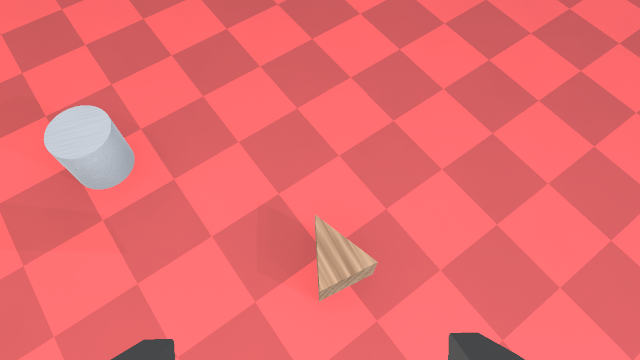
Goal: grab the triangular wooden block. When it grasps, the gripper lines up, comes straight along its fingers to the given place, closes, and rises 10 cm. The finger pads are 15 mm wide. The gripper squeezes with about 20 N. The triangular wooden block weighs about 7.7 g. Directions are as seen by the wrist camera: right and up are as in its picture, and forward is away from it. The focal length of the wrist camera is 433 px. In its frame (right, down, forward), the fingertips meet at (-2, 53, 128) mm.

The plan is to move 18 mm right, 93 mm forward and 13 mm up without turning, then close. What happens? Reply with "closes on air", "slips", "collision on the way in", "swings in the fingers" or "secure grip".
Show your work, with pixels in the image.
Open fingertips: (272, 259) and (430, 257)
Their height above the table: 16 mm
Way in: clear.
The fingers overlap it by 12 mm from their tips.
Width at the pads: 29 mm
Once gripped, the pads press on it head-on.
Weight: about 7.7 g
Center of mass: (336, 261)
The pads can hold that.
Answer: secure grip
